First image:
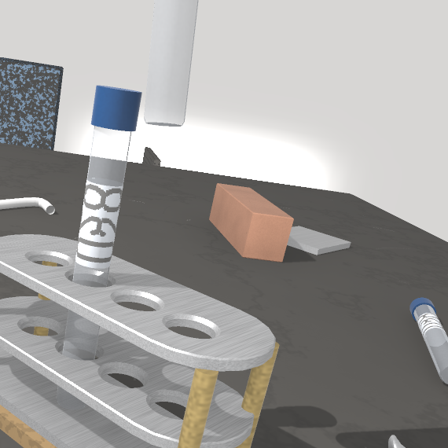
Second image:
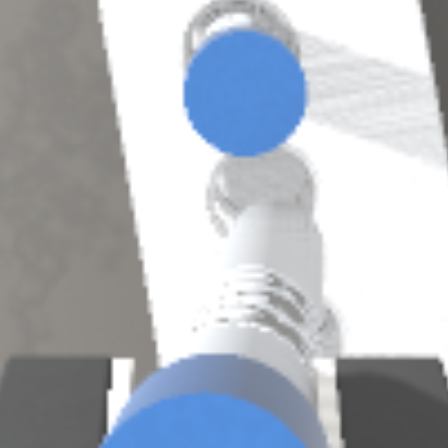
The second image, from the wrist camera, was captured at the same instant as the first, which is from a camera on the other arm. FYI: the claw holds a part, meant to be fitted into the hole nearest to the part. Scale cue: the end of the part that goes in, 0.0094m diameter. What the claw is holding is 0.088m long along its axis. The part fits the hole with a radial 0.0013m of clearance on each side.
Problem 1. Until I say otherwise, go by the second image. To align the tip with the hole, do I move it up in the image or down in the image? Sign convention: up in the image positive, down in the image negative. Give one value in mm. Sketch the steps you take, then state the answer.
Tip at (275, 250), hole at (265, 198)
Gap along the axis ≈ 43.3 mm
Pushed straight in, it lands at (264, 181)
Its miss has a component of 16.7 px up in the image
Scale that way ≈ 8.63 px/mm
Offset = 16.7 / 8.63 = 1.9 mm
Answer: -1.9
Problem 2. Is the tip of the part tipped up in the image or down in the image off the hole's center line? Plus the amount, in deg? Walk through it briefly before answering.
Tip at (275, 250)
50 mm back along its center line: (247, 354)
If it were straight, that would be at (296, 392)
The difference has a component of 37.0 px up in the image
At about 15.6 px/mm, that's 37.0 / 15.6 = 2.4 mm
Its rear end leans asin(2.4 / 50) = 3° that way, so its tip points down in the image
Answer: Down, 3 degrees
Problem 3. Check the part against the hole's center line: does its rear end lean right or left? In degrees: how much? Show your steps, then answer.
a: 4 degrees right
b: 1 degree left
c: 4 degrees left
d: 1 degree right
Tip at (275, 250)
50 mm back along its center line: (247, 354)
If it were straight, that would be at (296, 392)
The difference has a component of 48.9 px left
At about 15.25 px/mm, that's 48.9 / 15.25 = 3.2 mm
Its rear end leans asin(3.2 / 50) = 4° that way, so its tip points right
Answer: c
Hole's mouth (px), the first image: (137, 300)
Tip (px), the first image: (163, 124)
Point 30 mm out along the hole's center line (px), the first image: (159, 183)
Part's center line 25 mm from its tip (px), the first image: (176, 4)
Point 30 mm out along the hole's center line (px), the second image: (272, 244)
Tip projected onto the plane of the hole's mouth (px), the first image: (132, 297)
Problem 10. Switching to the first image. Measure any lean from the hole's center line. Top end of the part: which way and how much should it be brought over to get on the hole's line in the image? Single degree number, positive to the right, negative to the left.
5°
